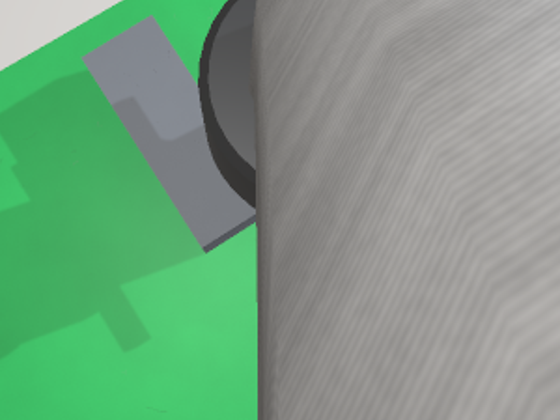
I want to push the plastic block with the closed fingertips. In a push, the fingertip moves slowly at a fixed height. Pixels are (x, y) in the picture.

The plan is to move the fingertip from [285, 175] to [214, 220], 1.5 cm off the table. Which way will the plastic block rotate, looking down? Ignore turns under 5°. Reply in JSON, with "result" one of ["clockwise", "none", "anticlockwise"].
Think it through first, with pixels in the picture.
In the picture, it goes mostly left.
The center of mass is at [180, 139]. Projected to the push's height, it's at [181, 143].
The push's line passes below the center of mass.
Pushing left, below the center of mass, turns it clockwise.
Answer: {"result": "clockwise"}
